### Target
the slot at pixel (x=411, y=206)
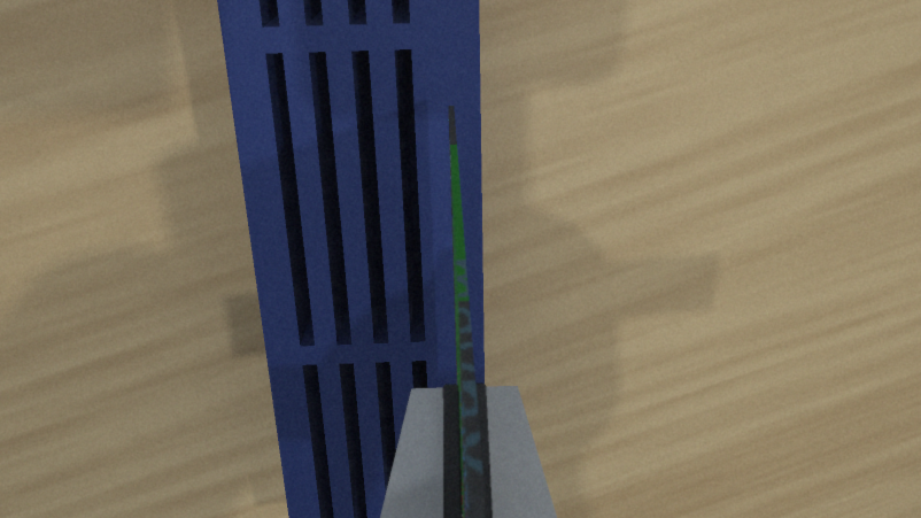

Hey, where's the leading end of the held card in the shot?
(455, 260)
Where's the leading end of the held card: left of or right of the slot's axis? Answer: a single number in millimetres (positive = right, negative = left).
8
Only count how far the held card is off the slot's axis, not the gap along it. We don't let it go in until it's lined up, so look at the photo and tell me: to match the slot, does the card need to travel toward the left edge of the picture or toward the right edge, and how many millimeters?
Toward the left edge, 8 mm
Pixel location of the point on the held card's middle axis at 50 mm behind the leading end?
(465, 456)
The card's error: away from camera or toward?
Away from the camera.
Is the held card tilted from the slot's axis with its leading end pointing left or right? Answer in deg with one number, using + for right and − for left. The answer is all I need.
0
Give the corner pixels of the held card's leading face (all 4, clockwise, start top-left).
(448, 113), (454, 113), (461, 386), (456, 386)
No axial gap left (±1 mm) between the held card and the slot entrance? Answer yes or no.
No
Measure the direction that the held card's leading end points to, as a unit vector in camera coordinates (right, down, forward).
[-0.03, -0.38, 0.92]
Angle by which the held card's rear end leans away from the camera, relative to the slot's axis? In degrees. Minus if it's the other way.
0
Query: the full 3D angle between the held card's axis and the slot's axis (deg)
0°
